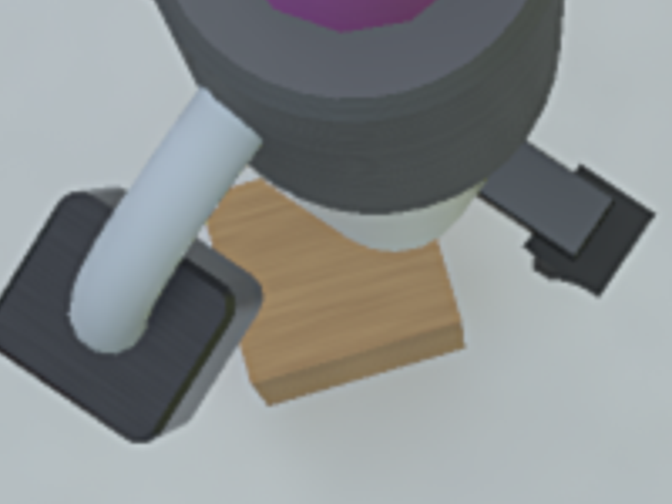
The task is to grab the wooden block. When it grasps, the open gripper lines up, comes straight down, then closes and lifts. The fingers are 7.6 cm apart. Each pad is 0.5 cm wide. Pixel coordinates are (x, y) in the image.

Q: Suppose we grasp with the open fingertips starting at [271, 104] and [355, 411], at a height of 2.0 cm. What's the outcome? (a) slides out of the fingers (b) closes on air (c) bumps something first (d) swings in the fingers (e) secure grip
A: e
